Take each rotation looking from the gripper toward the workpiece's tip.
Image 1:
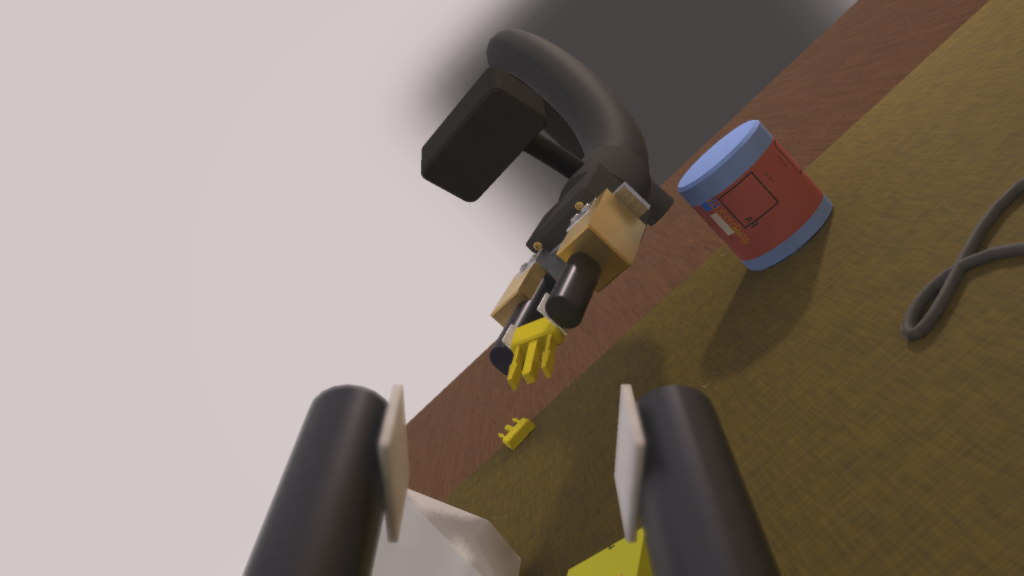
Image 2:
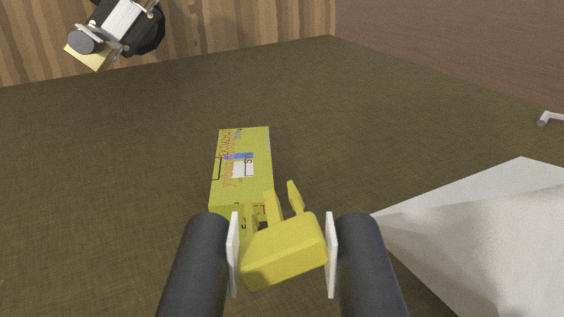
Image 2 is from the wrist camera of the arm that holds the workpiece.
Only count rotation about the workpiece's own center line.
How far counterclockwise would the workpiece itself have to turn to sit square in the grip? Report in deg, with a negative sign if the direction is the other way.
-22
